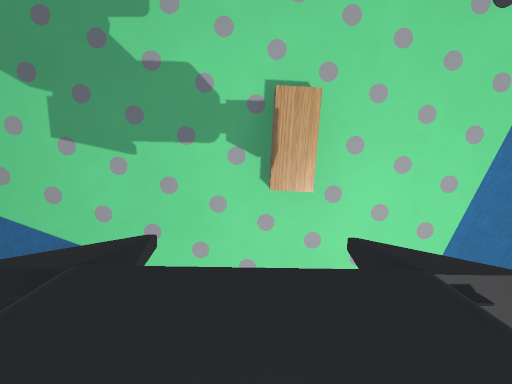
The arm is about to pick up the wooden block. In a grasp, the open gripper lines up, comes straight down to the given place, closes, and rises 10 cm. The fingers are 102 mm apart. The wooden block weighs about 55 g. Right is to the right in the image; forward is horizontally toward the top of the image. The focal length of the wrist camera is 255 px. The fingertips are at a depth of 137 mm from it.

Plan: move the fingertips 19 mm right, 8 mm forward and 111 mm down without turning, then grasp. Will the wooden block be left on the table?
Yes

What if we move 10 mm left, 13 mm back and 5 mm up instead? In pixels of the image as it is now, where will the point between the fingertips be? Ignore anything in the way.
[233, 269]

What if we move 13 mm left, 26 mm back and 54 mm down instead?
[236, 249]

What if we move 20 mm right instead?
[289, 241]

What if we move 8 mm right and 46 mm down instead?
[264, 219]
